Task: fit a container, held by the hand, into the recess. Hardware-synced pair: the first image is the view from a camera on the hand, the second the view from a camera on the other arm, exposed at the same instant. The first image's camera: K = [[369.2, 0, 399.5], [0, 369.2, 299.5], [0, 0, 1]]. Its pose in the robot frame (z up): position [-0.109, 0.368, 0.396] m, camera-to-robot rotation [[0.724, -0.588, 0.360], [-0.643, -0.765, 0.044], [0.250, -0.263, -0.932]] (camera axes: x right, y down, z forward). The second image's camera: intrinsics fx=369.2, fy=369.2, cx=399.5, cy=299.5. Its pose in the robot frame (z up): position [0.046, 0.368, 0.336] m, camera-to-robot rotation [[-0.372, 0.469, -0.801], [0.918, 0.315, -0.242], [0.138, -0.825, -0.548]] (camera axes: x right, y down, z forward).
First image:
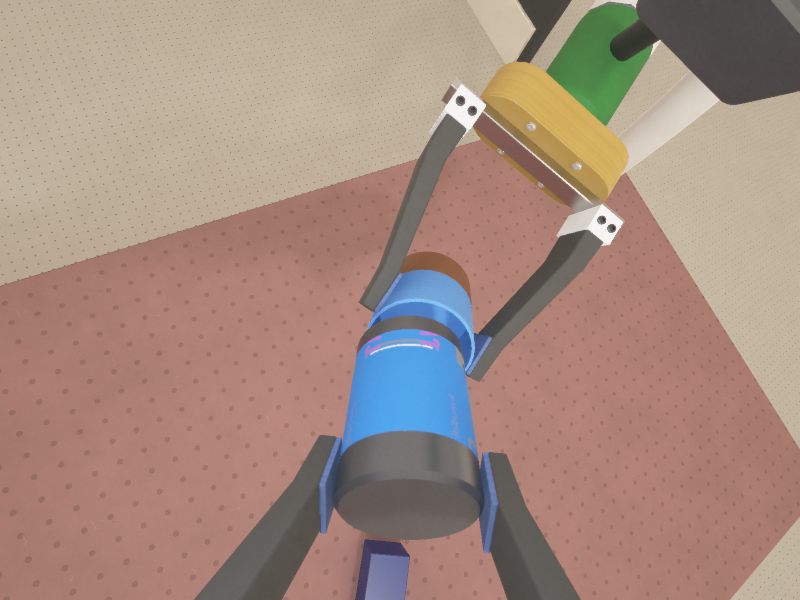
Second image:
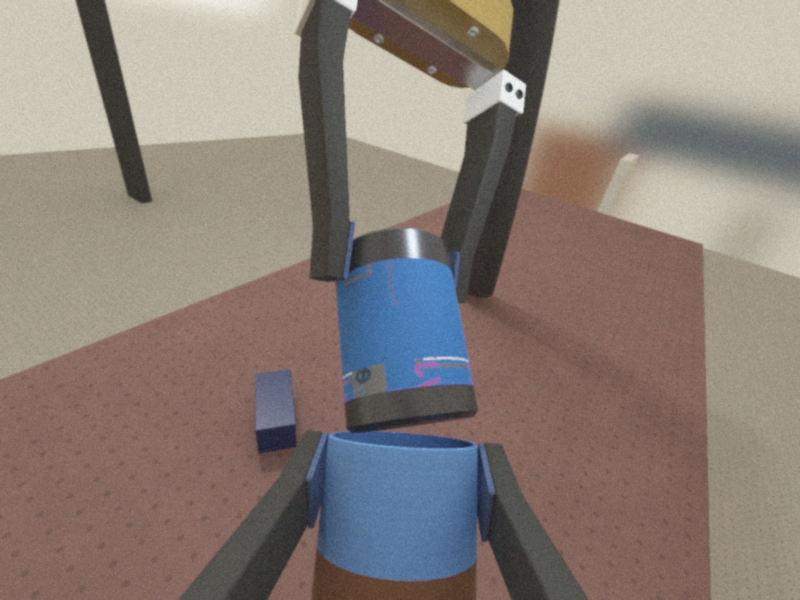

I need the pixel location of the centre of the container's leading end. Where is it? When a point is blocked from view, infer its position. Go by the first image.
x=409, y=352
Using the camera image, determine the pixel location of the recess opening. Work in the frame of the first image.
x=418, y=347
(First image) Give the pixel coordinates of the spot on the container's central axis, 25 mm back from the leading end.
x=409, y=391
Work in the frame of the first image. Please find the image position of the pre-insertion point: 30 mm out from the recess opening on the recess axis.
x=412, y=385
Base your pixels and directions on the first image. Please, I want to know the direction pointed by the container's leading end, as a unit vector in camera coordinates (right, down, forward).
[0.02, -0.62, 0.78]
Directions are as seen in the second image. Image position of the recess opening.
x=402, y=438
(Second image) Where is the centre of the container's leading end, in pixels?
x=413, y=425
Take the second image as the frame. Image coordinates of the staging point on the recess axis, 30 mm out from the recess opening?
x=407, y=362
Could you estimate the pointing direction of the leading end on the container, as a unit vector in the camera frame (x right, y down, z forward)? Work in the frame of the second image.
[0.13, 0.93, -0.34]
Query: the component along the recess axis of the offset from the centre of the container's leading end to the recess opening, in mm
5.3 mm
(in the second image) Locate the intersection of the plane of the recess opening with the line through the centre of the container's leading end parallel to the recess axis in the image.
x=412, y=438
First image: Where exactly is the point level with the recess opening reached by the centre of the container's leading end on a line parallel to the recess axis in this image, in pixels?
x=410, y=346
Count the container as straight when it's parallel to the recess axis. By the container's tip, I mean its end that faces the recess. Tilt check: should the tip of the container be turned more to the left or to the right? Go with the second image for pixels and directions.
left
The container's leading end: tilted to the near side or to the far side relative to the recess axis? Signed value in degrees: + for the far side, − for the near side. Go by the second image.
-5
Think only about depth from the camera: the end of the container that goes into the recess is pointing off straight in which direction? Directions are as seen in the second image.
Toward the camera
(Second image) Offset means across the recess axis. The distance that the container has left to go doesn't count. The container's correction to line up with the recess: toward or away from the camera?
Toward
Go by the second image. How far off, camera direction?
2.1 mm too far from the camera.
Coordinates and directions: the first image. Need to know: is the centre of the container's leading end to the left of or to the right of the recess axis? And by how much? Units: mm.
left, 4.4 mm
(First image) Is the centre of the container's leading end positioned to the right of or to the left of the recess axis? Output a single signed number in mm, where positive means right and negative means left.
-4.4
